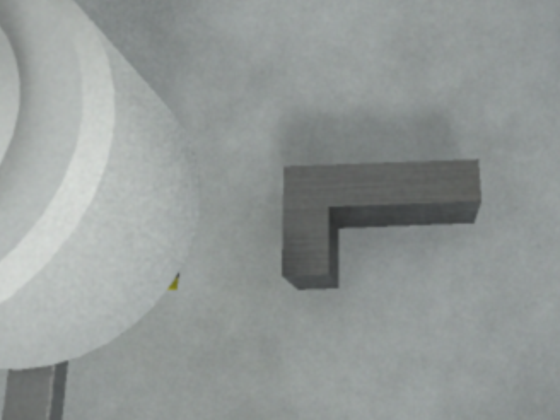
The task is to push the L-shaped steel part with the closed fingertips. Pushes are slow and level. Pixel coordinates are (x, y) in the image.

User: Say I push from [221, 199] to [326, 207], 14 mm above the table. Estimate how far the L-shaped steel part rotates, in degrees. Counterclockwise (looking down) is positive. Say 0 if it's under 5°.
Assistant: 0
